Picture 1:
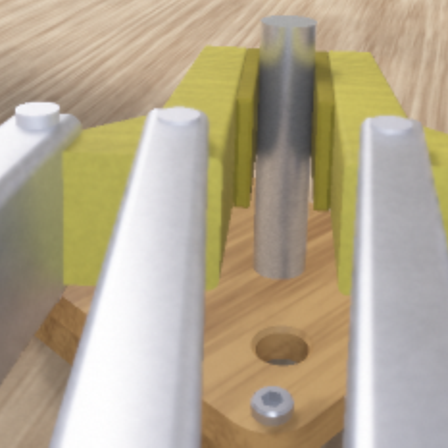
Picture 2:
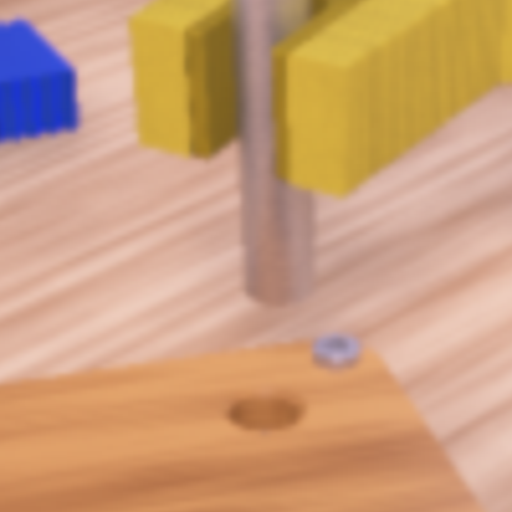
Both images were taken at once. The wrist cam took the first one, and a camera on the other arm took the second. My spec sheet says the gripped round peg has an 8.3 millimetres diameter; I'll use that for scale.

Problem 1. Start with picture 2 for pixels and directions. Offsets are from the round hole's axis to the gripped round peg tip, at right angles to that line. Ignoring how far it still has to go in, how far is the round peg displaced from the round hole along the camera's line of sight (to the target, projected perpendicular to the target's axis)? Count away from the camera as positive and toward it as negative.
+1 mm
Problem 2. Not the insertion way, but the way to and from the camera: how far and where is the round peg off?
1 mm too far from the camera
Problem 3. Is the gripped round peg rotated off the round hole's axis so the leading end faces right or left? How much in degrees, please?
right, 2°
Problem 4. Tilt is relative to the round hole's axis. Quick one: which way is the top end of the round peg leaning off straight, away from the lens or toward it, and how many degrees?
Toward the lens, 2°
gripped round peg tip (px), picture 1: x=279, y=265
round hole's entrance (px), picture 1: x=282, y=344
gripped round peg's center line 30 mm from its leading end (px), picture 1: x=286, y=78
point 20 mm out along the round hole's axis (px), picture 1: x=286, y=231
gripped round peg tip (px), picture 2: x=279, y=288
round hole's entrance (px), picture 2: x=264, y=408
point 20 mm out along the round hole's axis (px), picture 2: x=263, y=256
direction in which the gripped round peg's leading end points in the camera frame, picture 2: [0.00, 0.76, 0.65]
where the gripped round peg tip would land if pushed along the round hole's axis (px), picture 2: x=279, y=403
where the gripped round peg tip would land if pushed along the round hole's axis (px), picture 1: x=276, y=352
